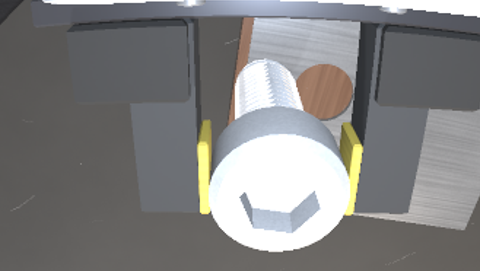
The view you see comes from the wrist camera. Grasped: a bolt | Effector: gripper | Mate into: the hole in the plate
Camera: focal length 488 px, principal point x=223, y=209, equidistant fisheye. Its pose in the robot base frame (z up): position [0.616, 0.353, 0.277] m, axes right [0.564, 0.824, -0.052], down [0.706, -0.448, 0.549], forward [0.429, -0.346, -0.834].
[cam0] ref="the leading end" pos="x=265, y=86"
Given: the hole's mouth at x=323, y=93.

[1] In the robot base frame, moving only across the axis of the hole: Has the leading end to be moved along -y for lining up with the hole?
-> No
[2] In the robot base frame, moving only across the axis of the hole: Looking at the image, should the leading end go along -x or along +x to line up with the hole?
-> +x
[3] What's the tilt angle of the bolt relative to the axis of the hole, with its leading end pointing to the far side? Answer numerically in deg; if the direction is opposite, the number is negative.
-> -3.5
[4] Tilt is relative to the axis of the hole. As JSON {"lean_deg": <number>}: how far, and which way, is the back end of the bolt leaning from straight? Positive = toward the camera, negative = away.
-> {"lean_deg": -3.5}
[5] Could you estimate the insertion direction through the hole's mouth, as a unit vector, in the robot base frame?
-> [0.00, 0.00, -1.00]
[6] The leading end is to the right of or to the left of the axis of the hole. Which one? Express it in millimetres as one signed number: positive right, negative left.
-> -18.7
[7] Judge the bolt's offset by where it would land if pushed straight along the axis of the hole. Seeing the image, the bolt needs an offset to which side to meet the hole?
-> The right
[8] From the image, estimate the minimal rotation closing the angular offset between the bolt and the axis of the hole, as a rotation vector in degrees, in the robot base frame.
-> [0, -4, 0]
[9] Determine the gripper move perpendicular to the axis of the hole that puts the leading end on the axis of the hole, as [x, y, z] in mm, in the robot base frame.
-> [14.9, 14.8, 0.0]
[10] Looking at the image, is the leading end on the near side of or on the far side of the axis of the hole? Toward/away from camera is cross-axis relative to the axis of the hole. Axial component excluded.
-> Near side
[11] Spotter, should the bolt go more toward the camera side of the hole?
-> No
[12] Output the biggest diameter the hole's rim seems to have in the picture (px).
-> 61
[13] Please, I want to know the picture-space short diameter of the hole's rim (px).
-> 57
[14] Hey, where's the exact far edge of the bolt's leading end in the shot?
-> x=271, y=110
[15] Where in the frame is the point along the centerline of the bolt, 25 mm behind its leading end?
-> x=269, y=119
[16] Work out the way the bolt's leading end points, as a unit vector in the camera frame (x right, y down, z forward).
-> [0.02, -0.59, 0.80]
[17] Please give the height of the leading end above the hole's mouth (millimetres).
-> 6.8
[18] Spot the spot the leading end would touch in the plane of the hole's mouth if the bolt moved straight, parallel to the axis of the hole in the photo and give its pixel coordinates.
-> x=264, y=80
